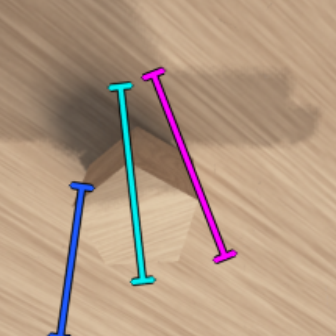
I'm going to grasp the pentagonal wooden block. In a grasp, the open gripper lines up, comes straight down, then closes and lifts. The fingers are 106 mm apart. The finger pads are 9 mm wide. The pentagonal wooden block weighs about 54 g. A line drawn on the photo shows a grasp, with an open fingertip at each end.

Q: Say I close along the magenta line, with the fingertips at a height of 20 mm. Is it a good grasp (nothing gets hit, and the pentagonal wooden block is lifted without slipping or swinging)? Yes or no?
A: No
